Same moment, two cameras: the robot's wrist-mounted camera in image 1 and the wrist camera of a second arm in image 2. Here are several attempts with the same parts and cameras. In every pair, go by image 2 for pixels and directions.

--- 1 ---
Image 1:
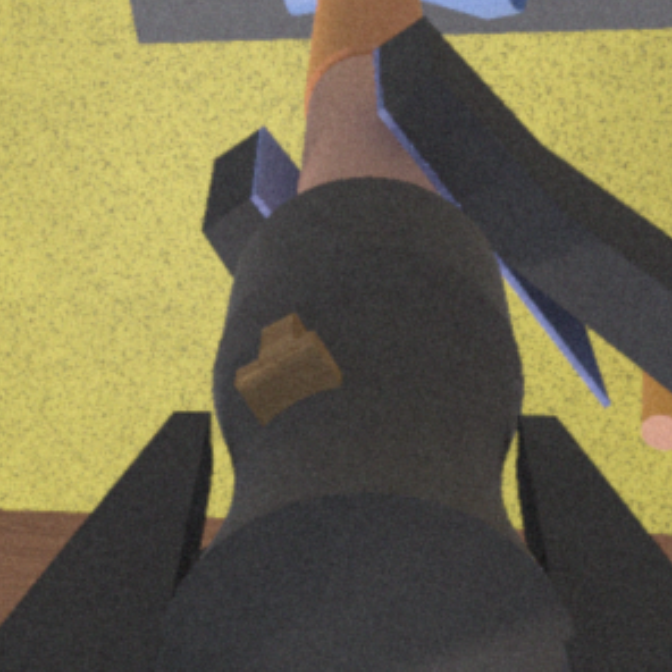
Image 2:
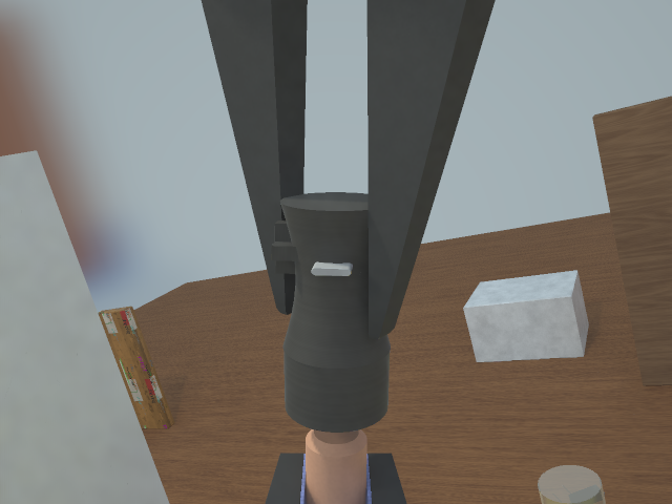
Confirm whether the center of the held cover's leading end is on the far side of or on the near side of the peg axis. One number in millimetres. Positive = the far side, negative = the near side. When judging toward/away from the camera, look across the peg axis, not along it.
0.0

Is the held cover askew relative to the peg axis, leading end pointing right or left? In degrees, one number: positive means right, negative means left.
0

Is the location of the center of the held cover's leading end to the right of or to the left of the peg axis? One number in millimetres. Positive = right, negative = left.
0.0

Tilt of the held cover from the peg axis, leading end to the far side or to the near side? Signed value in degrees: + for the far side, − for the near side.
0

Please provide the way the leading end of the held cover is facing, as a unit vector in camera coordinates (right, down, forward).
[0.00, 0.97, 0.25]

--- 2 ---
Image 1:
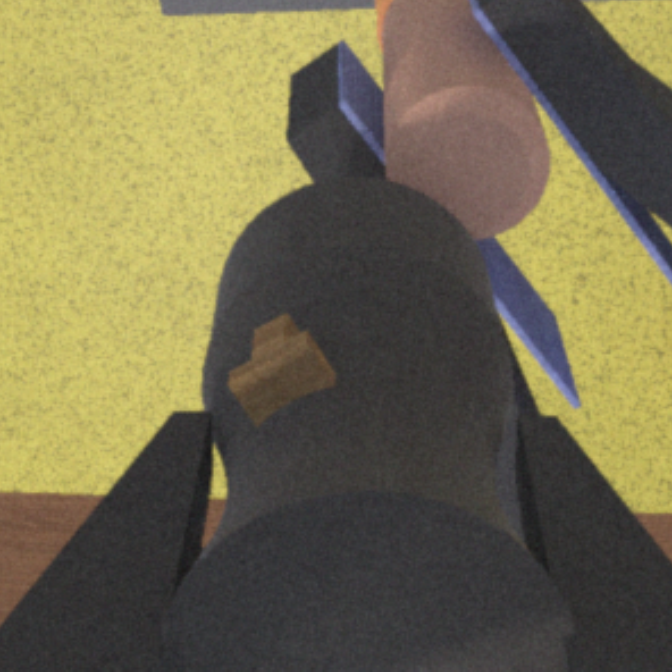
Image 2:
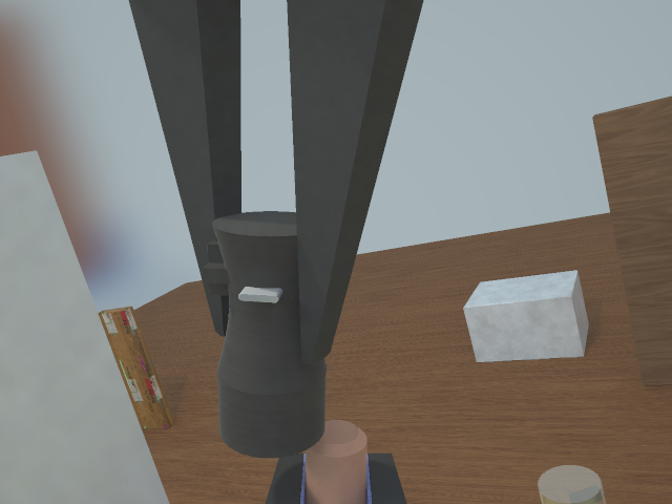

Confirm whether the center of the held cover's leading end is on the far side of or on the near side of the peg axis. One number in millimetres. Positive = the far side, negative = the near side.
-2.4

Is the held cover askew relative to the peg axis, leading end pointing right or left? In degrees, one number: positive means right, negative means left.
-1

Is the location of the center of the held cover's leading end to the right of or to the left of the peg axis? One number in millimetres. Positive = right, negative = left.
-14.9

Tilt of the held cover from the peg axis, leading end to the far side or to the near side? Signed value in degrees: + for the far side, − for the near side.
1

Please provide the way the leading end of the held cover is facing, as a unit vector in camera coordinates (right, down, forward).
[-0.02, 0.96, 0.26]

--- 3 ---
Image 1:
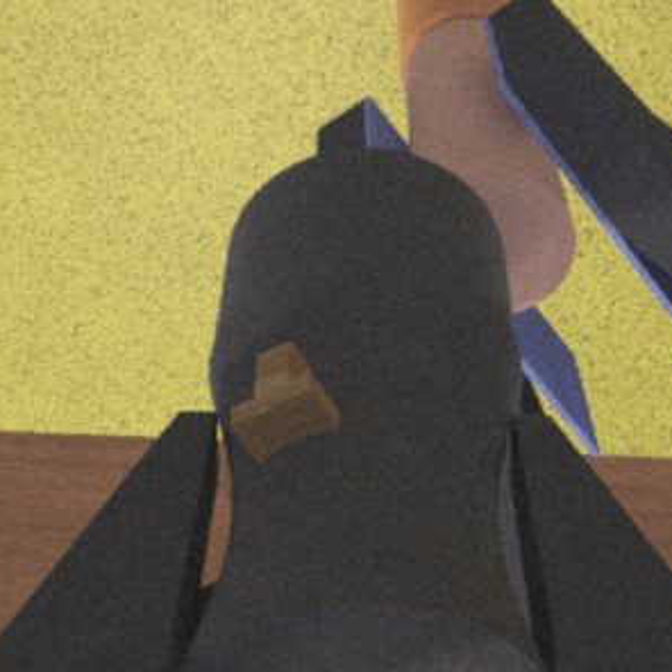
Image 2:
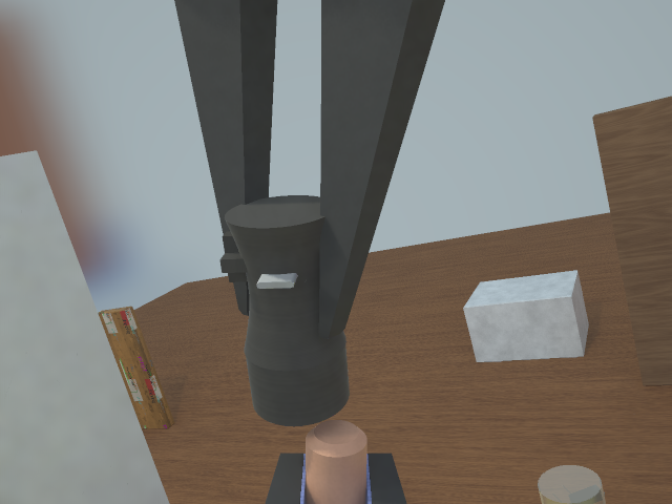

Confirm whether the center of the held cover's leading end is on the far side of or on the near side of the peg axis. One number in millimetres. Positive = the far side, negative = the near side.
8.4

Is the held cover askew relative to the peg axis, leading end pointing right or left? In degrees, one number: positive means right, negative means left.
5

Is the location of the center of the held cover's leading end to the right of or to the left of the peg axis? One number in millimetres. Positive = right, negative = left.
-8.5

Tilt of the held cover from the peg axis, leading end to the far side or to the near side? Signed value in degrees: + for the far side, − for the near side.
6

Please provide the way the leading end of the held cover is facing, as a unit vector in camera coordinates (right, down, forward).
[0.07, 0.93, 0.35]

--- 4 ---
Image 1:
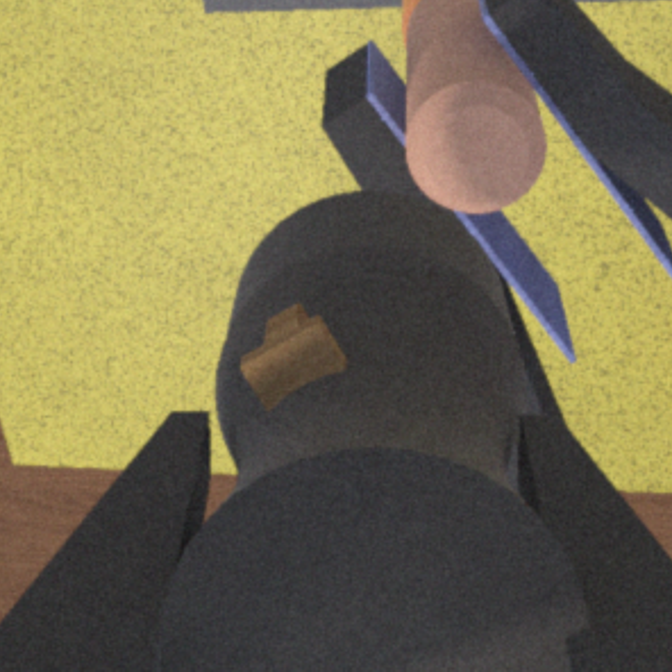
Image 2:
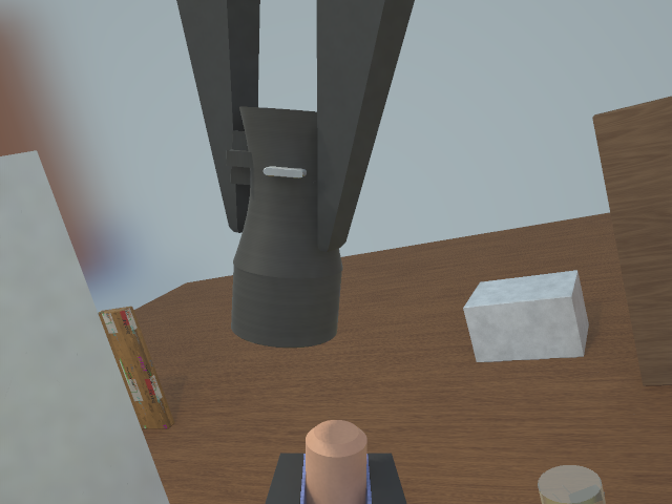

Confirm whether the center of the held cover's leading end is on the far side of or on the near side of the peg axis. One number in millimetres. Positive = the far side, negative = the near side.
1.7

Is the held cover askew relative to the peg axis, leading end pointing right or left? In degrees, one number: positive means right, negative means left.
-4

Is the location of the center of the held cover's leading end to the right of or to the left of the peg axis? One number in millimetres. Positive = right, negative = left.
-11.9

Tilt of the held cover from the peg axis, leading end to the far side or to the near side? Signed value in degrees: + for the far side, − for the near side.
-2

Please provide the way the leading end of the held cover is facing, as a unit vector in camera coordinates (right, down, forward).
[-0.08, 0.98, 0.20]
